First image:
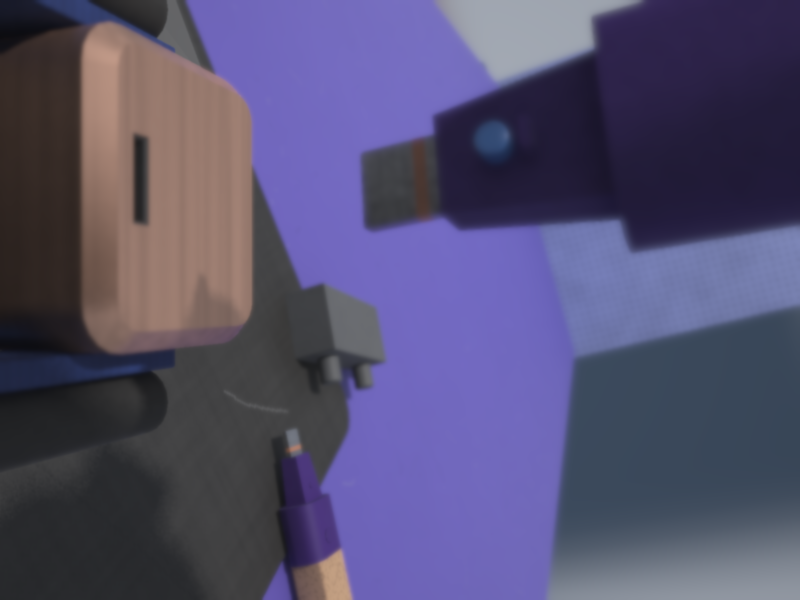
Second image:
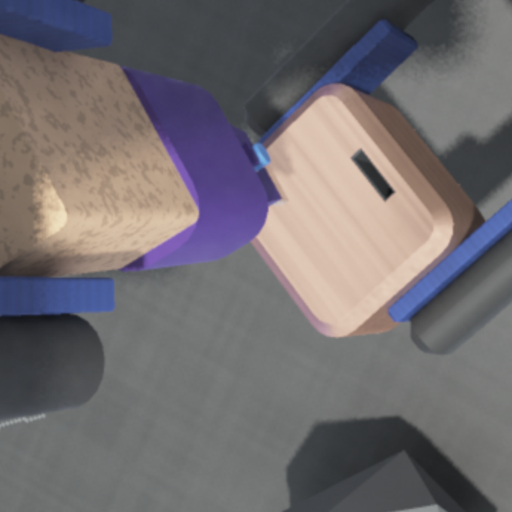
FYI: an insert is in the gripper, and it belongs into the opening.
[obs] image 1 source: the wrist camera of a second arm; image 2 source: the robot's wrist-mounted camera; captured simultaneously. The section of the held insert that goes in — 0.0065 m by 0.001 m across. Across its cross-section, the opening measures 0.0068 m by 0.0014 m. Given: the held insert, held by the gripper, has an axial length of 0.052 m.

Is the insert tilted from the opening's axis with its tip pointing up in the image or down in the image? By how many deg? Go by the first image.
9° down
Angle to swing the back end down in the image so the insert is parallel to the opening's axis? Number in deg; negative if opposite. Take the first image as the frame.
9
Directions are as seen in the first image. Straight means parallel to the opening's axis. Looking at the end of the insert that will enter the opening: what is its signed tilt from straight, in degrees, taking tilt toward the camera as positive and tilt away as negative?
-2°
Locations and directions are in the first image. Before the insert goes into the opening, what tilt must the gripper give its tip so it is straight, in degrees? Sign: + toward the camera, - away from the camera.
+2°
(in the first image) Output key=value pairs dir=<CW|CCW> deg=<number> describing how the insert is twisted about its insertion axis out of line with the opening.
dir=CW deg=11
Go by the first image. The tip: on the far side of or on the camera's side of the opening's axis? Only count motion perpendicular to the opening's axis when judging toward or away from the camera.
Far side
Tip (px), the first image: [364, 192]
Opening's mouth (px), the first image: [141, 179]
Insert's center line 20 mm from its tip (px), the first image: [624, 133]
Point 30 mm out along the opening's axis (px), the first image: [505, 155]
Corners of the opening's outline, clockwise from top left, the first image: [135, 136], [146, 140], [146, 222], [135, 220]
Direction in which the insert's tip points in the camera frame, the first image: [-0.91, 0.15, 0.38]
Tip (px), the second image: [271, 177]
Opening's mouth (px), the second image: [372, 174]
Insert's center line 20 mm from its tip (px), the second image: [191, 172]
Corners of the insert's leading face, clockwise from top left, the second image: [253, 154], [261, 149], [289, 200], [281, 205]
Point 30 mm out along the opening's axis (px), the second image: [250, 143]
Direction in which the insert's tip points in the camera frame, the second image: [0.20, -0.06, 0.98]
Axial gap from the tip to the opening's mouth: 18 mm
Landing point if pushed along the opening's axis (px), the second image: [340, 191]
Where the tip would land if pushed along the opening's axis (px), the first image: [176, 202]
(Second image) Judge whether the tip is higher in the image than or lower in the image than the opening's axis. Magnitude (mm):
3 mm lower
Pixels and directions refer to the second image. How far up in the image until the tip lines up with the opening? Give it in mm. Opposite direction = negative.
3
